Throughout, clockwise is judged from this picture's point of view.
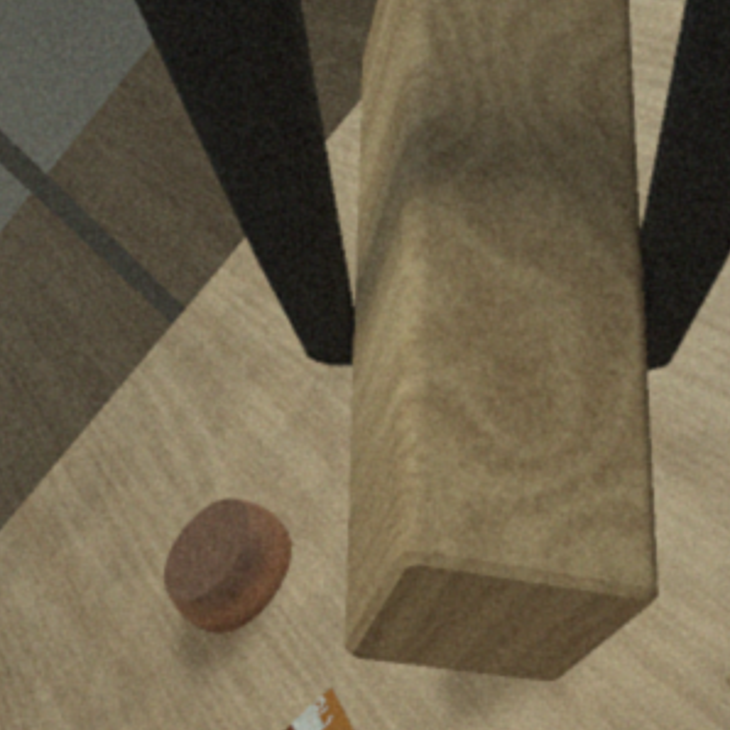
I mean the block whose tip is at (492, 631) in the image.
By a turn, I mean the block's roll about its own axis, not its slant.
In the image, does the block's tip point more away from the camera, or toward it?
toward

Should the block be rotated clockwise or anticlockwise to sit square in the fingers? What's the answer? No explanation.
anticlockwise
